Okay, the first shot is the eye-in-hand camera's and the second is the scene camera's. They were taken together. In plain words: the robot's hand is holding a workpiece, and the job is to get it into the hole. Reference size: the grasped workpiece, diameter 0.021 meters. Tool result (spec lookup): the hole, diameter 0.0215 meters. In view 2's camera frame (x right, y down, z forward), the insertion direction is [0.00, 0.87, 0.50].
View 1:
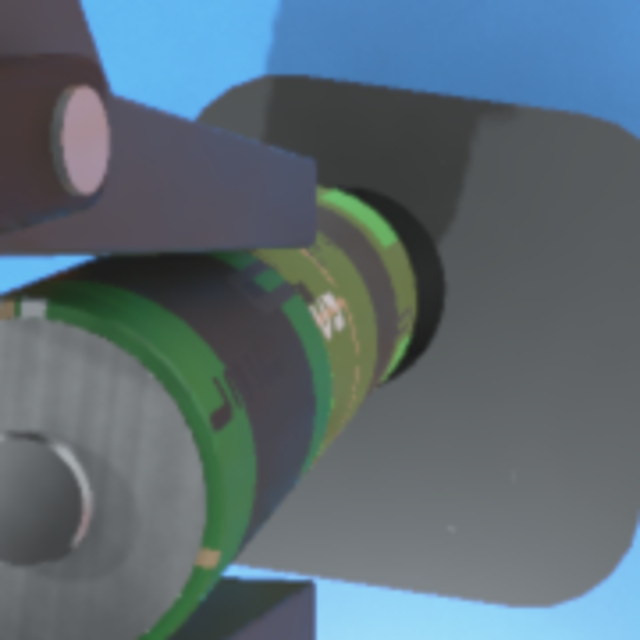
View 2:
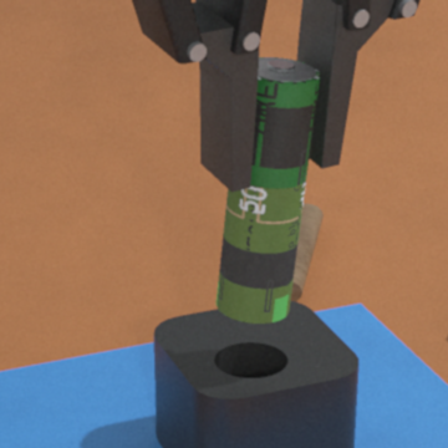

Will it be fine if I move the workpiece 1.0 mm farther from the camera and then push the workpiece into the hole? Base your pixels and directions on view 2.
Not yet. Tilt the workpiece's rear end 5 deg left, pivoting on its tip. Then make that move, and push it straight in.
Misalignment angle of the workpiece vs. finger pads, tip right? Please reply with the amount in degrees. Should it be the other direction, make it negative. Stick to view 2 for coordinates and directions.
-6
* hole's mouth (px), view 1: [342, 289]
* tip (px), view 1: [304, 297]
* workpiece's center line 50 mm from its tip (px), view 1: [143, 413]
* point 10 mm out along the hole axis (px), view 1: [327, 296]
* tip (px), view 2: [252, 307]
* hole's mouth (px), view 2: [251, 360]
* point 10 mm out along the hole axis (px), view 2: [251, 329]
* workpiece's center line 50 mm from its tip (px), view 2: [271, 141]
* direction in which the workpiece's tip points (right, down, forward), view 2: [-0.09, 0.87, 0.49]
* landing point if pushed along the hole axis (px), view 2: [251, 361]
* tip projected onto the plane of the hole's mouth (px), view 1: [333, 285]
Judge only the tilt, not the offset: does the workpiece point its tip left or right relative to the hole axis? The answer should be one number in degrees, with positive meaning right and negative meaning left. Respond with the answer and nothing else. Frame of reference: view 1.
+2
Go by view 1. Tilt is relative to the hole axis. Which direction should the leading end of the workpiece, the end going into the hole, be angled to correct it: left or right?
left
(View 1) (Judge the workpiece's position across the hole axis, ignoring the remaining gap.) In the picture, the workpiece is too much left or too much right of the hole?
Too much left
